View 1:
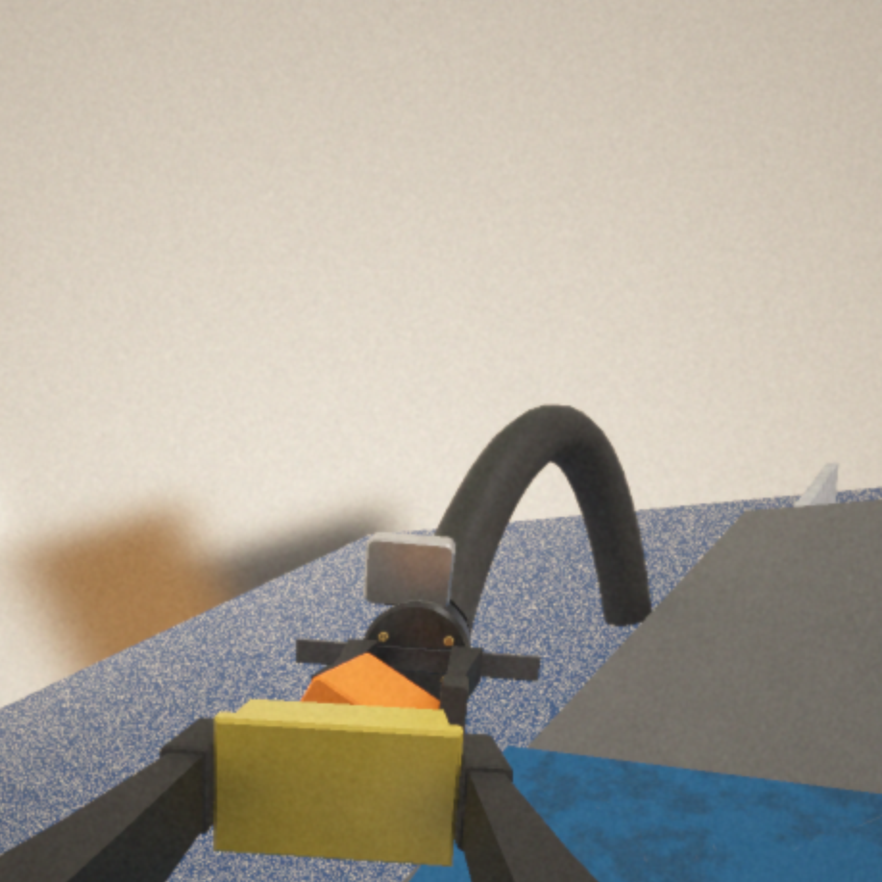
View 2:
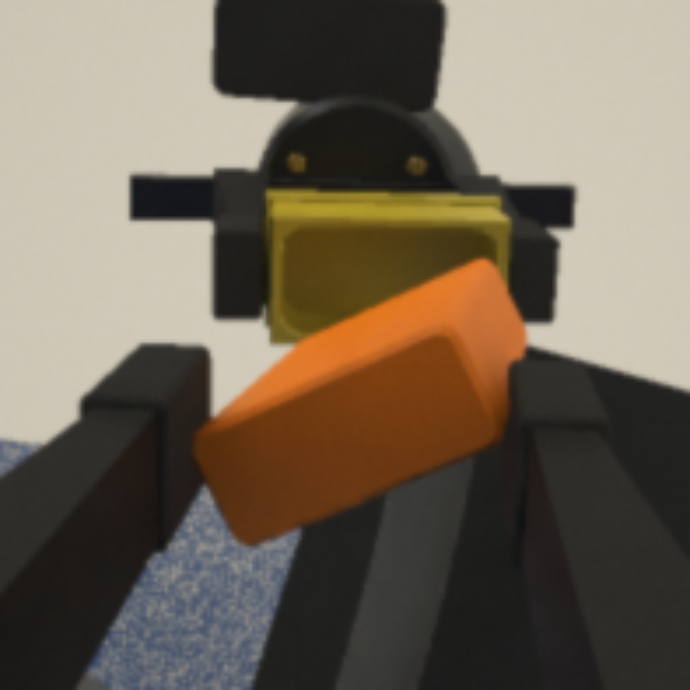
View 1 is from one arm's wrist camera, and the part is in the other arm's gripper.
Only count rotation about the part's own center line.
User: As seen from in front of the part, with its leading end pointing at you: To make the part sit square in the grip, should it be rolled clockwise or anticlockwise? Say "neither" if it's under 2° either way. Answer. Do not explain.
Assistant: Anticlockwise
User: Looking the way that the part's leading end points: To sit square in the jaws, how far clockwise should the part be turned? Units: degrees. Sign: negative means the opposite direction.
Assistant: 28
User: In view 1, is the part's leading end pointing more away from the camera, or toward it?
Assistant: Toward
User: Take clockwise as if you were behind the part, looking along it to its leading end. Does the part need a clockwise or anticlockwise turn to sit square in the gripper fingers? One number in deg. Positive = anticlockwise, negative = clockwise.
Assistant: -28
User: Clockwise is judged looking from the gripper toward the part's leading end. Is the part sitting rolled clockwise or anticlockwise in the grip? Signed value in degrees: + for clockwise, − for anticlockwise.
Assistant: -28
